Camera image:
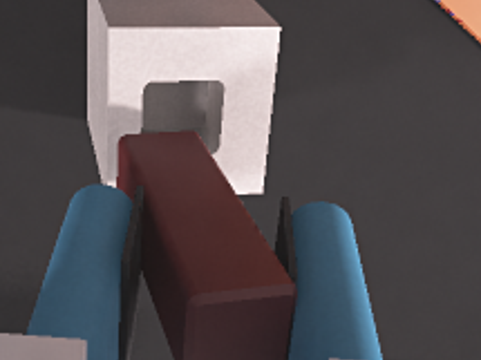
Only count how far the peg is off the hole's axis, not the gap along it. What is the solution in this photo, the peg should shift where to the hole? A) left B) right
B

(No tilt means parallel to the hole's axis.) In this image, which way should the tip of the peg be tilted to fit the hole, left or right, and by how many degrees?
Right, 3 degrees

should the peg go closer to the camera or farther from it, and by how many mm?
closer to the camera, 4.1 mm
